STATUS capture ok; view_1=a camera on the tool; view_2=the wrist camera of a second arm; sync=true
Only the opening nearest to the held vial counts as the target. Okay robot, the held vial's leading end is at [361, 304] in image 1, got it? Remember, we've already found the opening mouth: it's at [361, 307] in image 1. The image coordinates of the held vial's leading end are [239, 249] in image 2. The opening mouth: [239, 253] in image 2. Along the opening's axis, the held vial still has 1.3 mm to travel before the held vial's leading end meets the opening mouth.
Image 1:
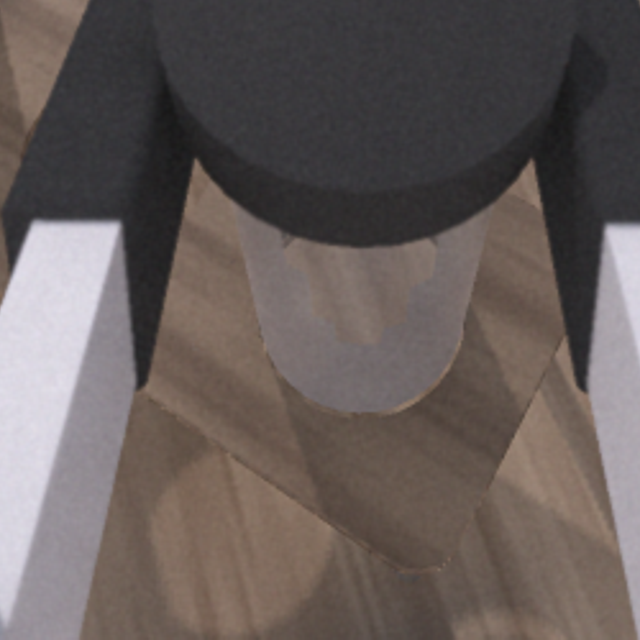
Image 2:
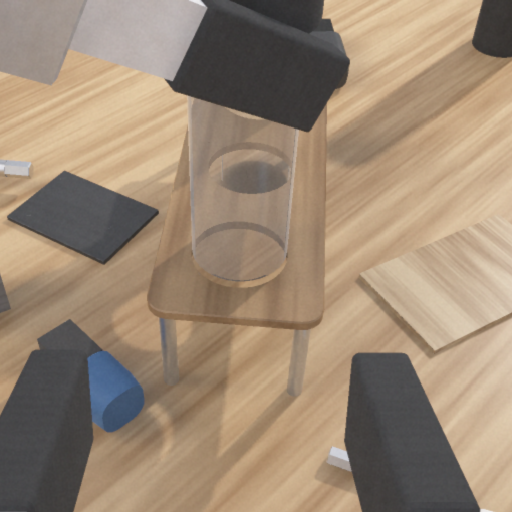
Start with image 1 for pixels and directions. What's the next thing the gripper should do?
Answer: It's lined up and straight, so guide it straight in.
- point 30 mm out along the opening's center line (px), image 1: [362, 234]
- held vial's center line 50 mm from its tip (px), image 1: [363, 165]
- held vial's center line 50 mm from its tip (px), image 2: [244, 104]
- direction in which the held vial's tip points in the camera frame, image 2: [-0.01, 0.68, 0.73]
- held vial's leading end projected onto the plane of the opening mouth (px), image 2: [239, 253]
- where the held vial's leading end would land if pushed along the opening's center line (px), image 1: [361, 307]
